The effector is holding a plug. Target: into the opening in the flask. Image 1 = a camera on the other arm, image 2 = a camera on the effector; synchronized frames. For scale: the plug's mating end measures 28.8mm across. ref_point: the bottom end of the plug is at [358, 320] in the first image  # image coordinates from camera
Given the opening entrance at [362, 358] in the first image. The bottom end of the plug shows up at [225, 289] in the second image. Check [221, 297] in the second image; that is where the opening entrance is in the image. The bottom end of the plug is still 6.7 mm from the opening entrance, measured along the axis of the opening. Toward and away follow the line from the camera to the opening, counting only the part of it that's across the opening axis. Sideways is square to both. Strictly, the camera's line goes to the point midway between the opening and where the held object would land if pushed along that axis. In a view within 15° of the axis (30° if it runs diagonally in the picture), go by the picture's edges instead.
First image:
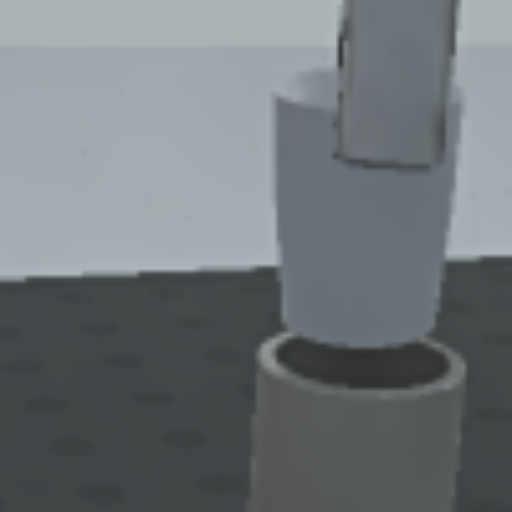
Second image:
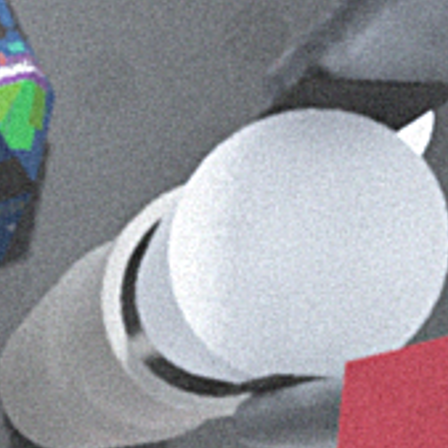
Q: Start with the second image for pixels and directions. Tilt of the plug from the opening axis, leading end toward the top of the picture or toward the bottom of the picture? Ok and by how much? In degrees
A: up, 1°
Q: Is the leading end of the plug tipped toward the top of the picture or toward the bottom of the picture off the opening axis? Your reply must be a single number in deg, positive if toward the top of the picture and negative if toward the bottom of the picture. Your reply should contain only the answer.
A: +1
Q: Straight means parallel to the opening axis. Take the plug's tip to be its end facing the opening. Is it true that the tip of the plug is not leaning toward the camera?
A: Yes
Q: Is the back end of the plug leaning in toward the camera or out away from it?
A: toward
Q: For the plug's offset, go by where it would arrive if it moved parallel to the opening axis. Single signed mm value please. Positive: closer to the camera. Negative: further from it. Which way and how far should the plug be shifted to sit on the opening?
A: -0.9
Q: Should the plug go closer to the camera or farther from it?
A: Farther
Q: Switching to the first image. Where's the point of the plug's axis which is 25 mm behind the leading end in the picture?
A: [364, 175]
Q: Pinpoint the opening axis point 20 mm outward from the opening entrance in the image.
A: [371, 244]
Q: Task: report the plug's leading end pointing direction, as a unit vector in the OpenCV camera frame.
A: [-0.02, 0.94, 0.35]
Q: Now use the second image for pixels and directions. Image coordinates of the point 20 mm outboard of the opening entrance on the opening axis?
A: [261, 274]
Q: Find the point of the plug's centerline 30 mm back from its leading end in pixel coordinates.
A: [285, 260]
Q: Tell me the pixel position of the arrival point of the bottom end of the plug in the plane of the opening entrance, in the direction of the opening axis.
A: [213, 296]
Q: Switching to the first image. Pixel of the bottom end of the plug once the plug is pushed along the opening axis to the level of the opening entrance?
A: [355, 358]
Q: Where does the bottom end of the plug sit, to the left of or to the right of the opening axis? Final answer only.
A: left
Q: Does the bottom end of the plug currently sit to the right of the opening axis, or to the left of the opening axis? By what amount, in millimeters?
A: left, 1.1 mm
